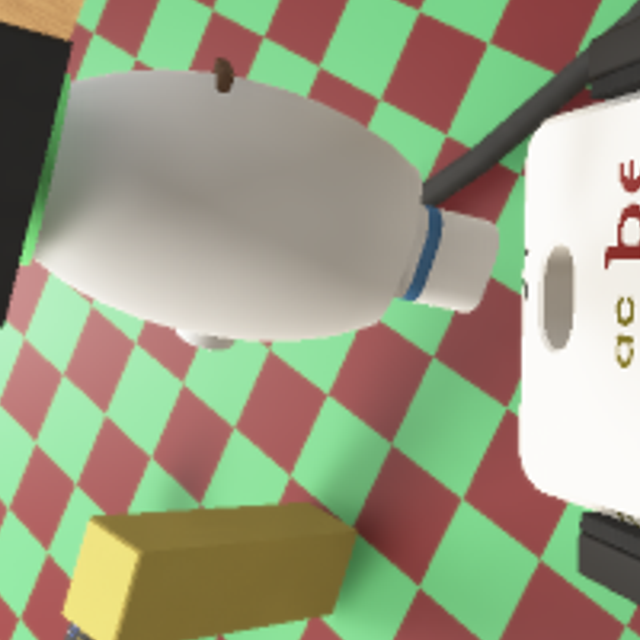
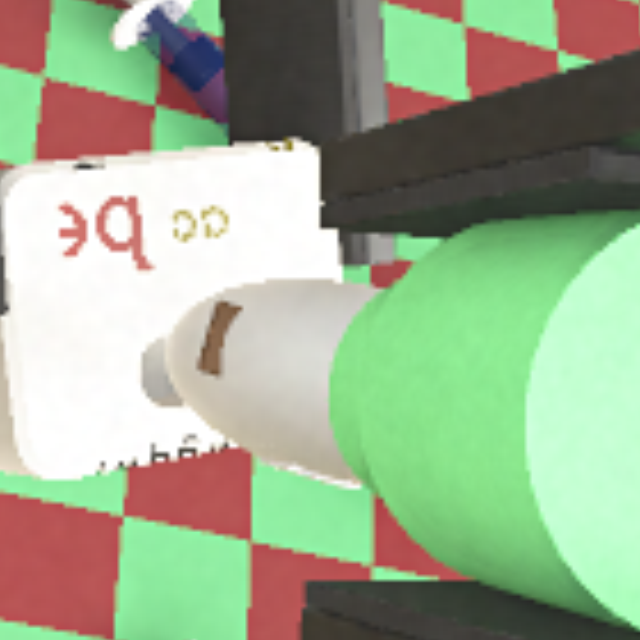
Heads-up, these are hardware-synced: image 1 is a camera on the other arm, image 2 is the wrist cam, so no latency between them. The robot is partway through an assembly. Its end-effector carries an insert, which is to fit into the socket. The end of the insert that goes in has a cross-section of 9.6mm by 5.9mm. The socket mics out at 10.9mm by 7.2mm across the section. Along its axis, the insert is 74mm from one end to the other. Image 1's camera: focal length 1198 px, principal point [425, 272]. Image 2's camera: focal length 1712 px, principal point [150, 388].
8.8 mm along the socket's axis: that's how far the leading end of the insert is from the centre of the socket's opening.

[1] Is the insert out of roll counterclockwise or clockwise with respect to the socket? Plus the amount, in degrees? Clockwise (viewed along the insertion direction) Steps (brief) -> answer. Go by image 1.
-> Across its tip, its midline runs from [466, 307] to [495, 226]
Matched to the socket, that would run from [472, 311] to [488, 223]
So it's rolled about 24° clockwise
Answer: Clockwise, 24°

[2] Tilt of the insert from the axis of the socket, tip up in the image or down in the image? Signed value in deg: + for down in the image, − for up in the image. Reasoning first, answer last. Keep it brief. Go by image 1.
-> Tip at [480, 267]
30 mm back along its center line: [185, 200]
If it were straight, that would be at [178, 256]
The difference has a component of 56.0 px up in the image
At about 10.95 px/mm, that's 56.0 / 10.95 = 5.1 mm
Its rear end leans asin(5.1 / 30) = 10° that way, so its tip points down in the image
Answer: 10

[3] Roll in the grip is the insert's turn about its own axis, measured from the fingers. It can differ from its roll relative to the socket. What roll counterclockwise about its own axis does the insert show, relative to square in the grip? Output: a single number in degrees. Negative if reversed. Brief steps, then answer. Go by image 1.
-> Across its tip, its midline runs from [466, 307] to [495, 226]
Square in the fingers, that would run from [469, 311] to [491, 224]
So it's rolled about 14° clockwise
Answer: -14

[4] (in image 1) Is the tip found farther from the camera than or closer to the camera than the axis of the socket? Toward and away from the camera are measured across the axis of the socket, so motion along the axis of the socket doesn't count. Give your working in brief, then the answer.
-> Image 1: tip at [480, 267], socket at [555, 296]
Image 2: tip at [212, 366], socket at [188, 369]
Let g be the gap along the axis, d the offset away from image 1's camera, and s the offset downward in image 1
s ≈ -2.7 mm
In image 1 it looks 7.5 mm out along the axis: 0.89 g + 0.45 d + 0.01 s = 7.5
In image 2 it looks -0.4 mm across the axis (down is positive): 0.99 d - 0.16 s = -0.4
Solving: g = 8.9 mm, d = -0.8 mm
Answer: Closer

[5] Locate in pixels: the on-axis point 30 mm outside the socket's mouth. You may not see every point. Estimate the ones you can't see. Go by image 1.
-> [270, 288]

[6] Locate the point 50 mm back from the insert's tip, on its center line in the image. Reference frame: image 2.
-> [496, 400]

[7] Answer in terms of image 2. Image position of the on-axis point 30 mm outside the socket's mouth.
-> [372, 378]

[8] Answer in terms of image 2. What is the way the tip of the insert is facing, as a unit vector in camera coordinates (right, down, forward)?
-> [-0.35, -0.06, 0.94]

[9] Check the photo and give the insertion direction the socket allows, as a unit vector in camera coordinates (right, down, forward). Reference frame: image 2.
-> [-0.50, -0.03, 0.87]

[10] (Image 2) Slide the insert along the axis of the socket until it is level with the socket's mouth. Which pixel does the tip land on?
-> [164, 364]

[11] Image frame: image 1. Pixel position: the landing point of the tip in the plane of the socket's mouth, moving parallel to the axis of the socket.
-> [559, 270]

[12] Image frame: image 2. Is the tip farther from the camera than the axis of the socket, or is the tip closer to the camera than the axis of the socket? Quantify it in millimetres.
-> Closer, 2.8 mm

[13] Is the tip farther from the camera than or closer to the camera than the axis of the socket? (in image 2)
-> Closer
